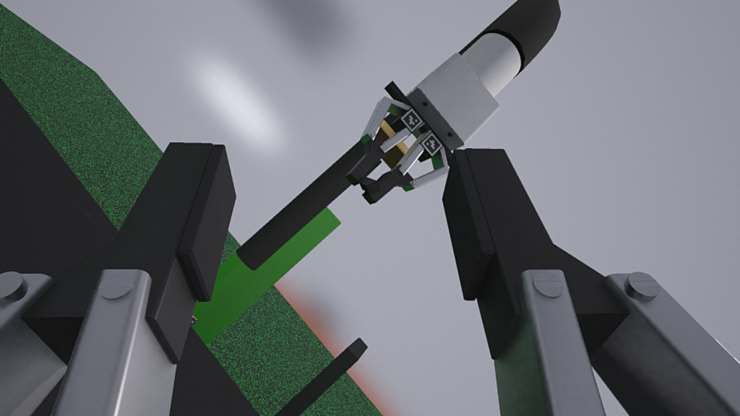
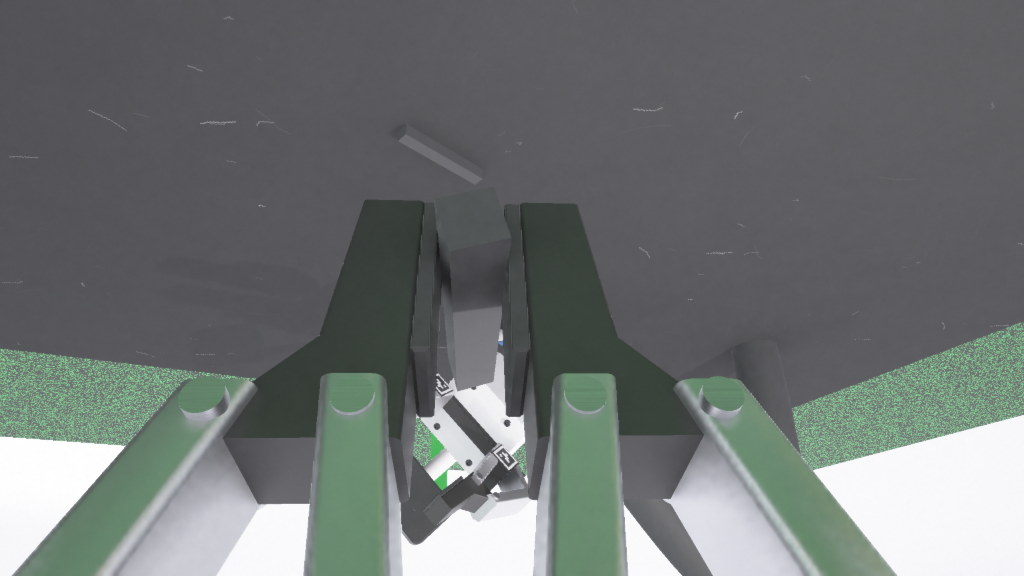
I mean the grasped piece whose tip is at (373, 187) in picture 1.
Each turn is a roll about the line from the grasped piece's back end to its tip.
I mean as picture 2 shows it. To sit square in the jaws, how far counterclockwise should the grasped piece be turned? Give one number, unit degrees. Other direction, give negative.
-16

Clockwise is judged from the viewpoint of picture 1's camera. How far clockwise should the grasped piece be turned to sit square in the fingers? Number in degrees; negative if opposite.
-16

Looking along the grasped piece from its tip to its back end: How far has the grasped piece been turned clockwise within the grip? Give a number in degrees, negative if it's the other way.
16

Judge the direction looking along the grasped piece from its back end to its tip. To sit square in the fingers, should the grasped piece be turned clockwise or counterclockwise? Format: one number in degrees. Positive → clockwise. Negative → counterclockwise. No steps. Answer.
16
